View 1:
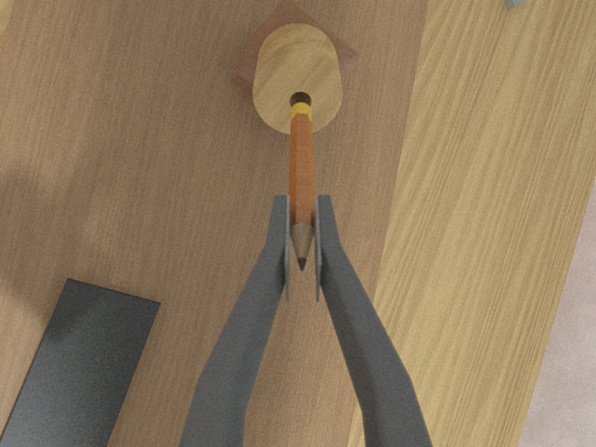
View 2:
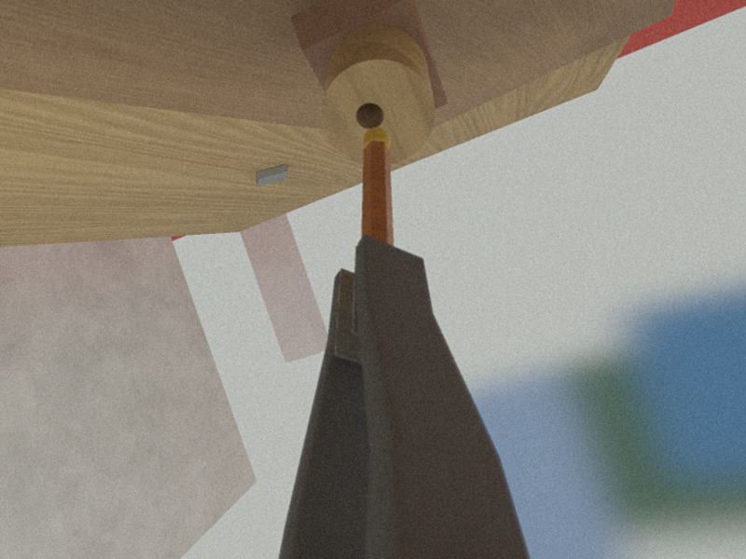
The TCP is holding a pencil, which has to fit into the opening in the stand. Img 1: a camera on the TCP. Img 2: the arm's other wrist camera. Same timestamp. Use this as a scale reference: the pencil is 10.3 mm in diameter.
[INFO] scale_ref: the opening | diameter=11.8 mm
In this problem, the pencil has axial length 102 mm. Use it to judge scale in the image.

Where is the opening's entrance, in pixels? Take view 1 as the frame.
(300, 102)

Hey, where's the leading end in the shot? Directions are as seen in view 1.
(301, 110)

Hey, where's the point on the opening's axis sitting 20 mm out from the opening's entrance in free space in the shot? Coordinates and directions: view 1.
(300, 121)

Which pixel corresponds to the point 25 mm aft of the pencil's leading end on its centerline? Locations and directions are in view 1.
(301, 138)

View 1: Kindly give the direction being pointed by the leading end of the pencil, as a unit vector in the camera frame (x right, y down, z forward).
[0.00, -0.71, 0.71]

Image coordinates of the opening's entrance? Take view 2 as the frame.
(369, 116)

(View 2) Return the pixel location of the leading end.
(376, 138)

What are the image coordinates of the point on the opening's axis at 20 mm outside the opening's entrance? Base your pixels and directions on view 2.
(369, 140)

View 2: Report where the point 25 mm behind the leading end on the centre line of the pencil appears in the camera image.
(376, 172)

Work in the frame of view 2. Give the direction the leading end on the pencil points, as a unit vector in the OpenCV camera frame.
[0.00, -0.70, 0.71]

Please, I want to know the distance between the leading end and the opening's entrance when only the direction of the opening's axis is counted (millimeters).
15

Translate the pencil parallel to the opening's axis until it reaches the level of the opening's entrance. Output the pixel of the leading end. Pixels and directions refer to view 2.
(376, 120)

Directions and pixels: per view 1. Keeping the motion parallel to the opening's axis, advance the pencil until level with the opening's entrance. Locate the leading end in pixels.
(300, 96)

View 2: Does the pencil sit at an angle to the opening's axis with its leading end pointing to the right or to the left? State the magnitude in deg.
0.0°

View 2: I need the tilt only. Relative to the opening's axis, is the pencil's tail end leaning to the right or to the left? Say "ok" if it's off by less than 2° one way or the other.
ok

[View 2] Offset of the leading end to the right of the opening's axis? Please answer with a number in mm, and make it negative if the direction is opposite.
3

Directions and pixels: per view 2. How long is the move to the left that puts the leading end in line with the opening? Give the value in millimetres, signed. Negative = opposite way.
3

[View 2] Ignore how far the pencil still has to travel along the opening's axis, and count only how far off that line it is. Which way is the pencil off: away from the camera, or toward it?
away

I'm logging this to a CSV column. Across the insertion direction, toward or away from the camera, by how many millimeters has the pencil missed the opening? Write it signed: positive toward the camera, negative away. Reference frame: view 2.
-2
